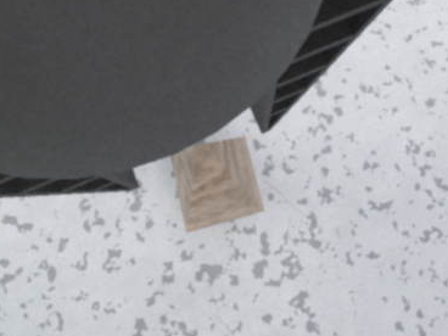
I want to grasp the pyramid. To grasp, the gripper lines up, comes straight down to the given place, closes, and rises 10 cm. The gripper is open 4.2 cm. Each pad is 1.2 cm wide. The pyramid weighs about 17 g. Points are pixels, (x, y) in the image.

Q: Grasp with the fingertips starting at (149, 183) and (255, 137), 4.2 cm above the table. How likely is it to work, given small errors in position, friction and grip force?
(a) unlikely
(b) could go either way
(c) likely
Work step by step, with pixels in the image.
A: Way in: clear.
The fingers overlap it by 2.1 cm from their tips.
Width at the pads: 1.4 cm
Once gripped, the pads press on it about 15° from head-on.
Weight: about 17 g
Center of mass: (212, 175), 0.1 cm horizontally from the middle of where it's gripped
The pads can hold that.
Answer: c
